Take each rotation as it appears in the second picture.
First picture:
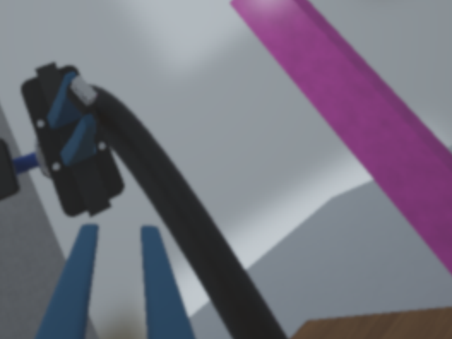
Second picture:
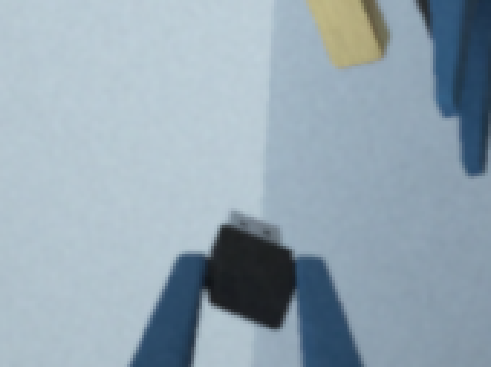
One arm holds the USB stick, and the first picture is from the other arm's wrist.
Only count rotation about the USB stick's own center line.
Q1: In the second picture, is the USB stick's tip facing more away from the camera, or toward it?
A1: away
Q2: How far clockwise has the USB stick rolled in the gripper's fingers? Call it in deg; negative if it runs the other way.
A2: +19.1
